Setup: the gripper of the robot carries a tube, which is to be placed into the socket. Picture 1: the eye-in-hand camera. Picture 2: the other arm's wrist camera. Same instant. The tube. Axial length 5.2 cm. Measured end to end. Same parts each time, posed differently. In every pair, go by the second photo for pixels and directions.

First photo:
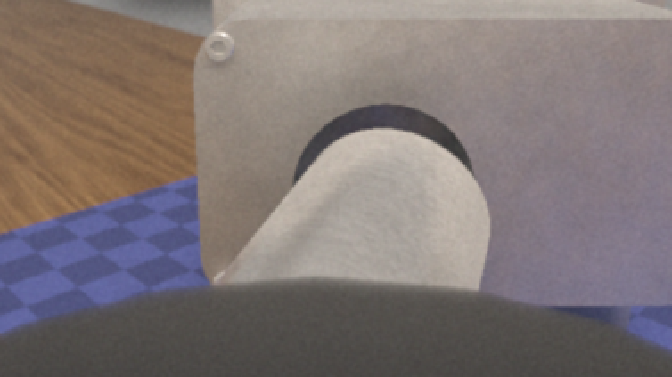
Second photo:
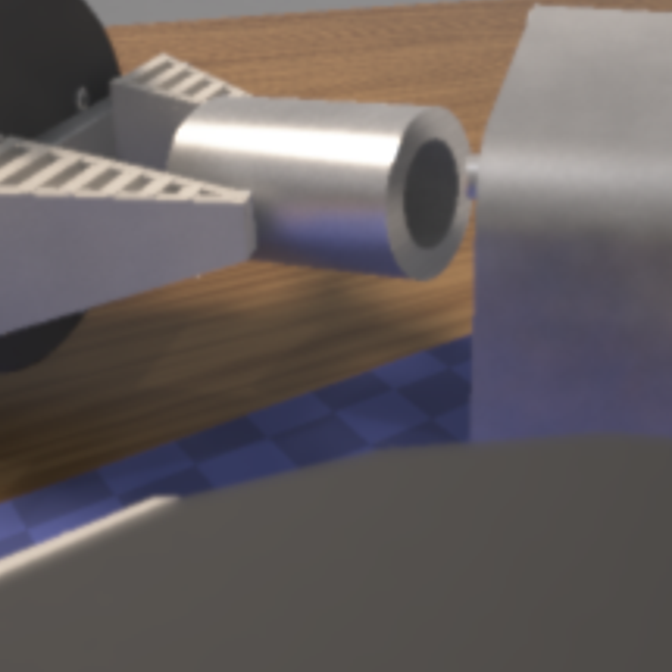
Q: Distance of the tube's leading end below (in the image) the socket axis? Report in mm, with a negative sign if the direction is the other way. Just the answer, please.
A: -2.1
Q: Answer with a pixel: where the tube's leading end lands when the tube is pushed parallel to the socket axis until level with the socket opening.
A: [518, 198]

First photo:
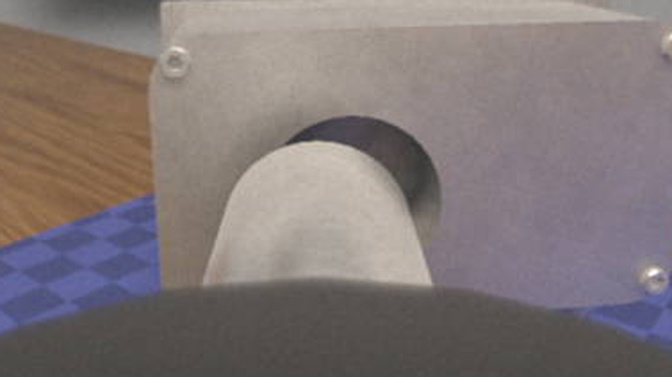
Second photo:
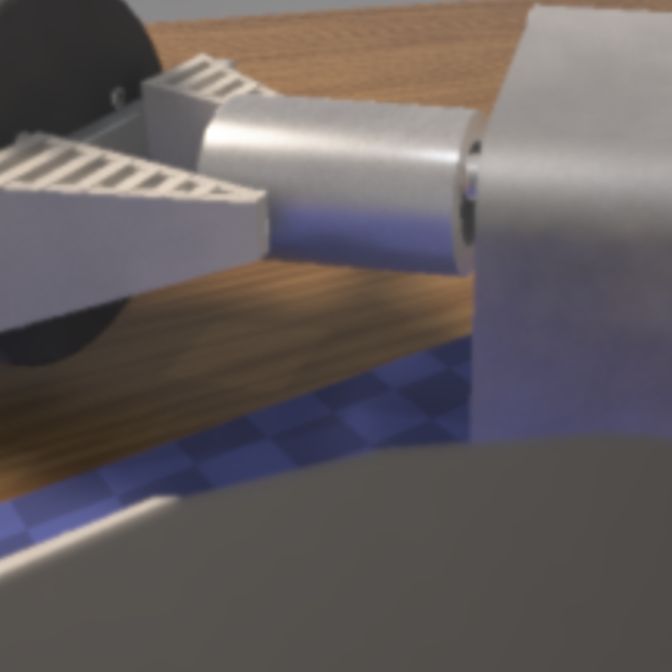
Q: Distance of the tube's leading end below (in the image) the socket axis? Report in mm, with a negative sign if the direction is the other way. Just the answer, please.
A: -2.7
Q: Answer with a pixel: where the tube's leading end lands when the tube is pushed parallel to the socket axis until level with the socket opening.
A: [521, 195]
